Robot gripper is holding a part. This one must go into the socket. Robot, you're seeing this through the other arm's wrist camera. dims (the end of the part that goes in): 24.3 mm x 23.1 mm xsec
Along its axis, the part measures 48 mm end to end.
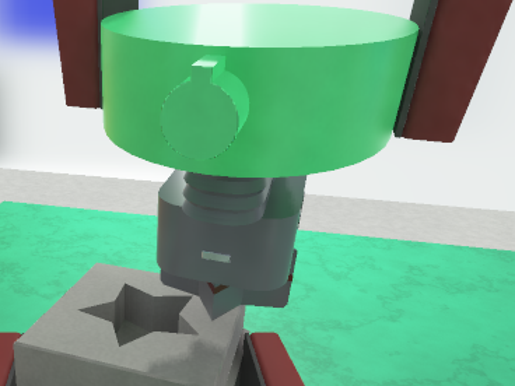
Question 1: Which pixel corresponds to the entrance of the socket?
x=142, y=312
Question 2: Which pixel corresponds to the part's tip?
x=225, y=285
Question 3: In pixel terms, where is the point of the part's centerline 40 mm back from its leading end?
x=248, y=74
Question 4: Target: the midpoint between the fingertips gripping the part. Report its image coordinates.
x=246, y=109
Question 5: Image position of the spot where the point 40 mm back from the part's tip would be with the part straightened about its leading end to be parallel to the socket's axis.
x=248, y=70
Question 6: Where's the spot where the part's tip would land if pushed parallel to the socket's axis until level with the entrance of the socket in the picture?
x=221, y=317
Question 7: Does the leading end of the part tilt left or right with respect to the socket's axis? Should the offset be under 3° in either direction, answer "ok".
ok
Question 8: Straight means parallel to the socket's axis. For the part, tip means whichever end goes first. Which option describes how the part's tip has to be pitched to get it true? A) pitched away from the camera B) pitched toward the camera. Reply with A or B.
B
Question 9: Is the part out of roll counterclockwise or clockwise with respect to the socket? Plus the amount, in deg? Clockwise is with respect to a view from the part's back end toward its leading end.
0°
